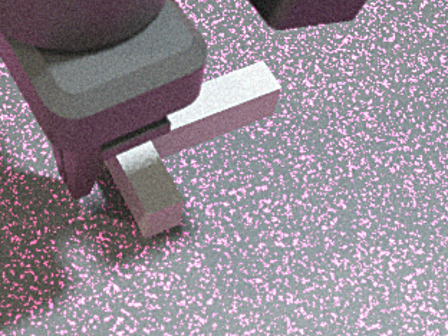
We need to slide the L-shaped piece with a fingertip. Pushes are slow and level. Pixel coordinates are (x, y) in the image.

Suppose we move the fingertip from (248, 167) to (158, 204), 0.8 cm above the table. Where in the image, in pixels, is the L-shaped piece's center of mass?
(177, 137)

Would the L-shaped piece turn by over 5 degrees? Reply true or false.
true
